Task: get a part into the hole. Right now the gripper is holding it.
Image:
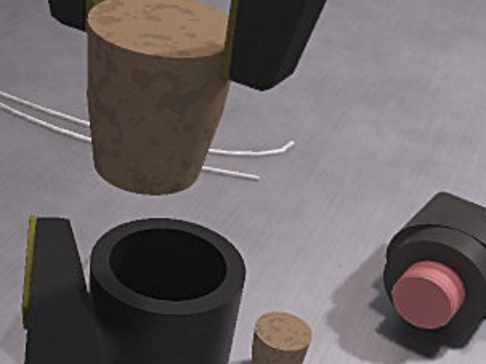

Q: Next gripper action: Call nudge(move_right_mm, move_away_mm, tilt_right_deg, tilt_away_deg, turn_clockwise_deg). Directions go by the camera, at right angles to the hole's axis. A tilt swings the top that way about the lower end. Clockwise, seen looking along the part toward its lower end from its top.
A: nudge(5.4, 5.2, -2, 1, 0)
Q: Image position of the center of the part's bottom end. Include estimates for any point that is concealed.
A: [146, 164]
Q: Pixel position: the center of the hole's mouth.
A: [167, 262]
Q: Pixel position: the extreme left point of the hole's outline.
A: [109, 256]
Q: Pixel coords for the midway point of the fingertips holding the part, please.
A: [164, 50]
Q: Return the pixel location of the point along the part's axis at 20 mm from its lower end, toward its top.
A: [162, 48]
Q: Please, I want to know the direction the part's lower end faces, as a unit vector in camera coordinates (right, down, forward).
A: [-0.08, 0.78, 0.62]
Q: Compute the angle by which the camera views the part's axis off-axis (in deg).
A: 58°
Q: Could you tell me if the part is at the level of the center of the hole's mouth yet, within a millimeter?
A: No
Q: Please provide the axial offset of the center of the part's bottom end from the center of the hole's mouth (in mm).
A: 23.3 mm
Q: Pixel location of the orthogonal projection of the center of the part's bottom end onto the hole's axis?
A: [181, 152]
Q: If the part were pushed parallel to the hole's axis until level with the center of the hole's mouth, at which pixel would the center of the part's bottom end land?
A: [136, 277]
